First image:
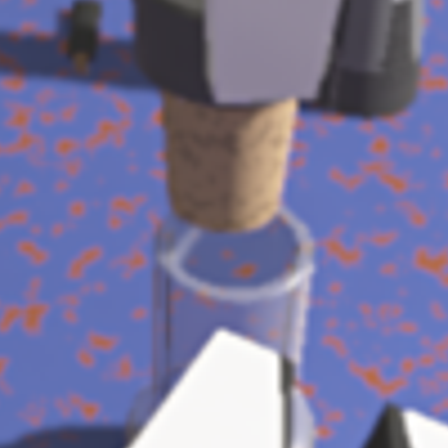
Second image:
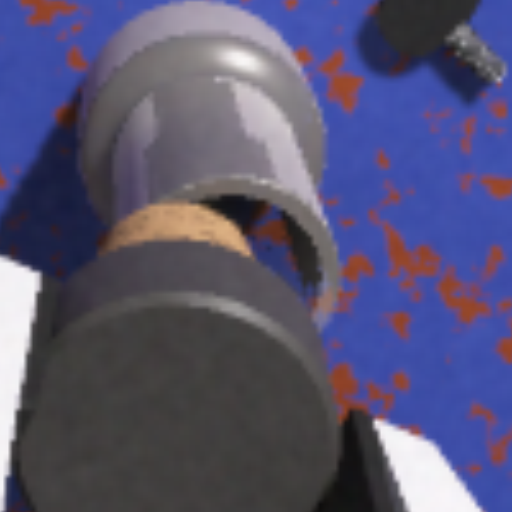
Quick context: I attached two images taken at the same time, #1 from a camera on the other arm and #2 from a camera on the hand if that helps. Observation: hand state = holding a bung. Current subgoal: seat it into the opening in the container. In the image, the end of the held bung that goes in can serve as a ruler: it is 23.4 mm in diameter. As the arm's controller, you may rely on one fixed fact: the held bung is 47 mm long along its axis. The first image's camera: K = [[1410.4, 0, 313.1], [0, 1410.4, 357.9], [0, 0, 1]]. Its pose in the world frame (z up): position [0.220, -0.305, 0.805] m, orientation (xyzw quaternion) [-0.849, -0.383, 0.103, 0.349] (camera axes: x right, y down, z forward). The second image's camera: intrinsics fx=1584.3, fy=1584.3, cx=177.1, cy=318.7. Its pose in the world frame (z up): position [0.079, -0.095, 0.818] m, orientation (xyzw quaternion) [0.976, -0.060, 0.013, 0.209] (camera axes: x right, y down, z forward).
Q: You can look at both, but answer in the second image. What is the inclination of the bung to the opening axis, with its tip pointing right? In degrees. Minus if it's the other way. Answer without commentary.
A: +3

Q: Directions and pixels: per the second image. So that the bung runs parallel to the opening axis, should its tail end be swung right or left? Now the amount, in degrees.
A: Right, 3°

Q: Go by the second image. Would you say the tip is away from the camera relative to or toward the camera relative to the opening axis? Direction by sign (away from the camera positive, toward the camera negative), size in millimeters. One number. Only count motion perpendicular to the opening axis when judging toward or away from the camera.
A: -3.5

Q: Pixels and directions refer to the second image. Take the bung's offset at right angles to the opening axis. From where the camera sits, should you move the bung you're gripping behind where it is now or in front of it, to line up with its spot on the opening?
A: Behind

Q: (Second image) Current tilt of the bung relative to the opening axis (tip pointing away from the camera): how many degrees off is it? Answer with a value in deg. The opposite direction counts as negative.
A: +2

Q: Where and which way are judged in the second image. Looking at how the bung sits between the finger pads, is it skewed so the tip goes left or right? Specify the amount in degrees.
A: 0°
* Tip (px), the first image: [223, 197]
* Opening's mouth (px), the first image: [233, 243]
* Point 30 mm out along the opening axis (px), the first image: [243, 109]
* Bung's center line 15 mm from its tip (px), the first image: [226, 129]
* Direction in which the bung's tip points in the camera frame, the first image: [-0.08, 0.71, 0.70]
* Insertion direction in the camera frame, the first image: [-0.09, 0.67, 0.73]
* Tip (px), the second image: [175, 279]
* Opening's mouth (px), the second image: [229, 282]
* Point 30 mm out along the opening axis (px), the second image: [251, 386]
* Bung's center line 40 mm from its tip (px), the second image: [174, 420]
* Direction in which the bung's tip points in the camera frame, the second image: [0.00, -0.38, 0.92]
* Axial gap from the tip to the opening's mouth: 4.4 mm
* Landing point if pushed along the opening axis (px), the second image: [173, 266]
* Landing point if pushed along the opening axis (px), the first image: [222, 215]

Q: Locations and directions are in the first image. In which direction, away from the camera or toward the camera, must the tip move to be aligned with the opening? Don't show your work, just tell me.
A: Toward

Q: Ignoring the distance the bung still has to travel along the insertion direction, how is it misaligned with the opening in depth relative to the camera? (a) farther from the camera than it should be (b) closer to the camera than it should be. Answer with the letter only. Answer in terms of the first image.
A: a
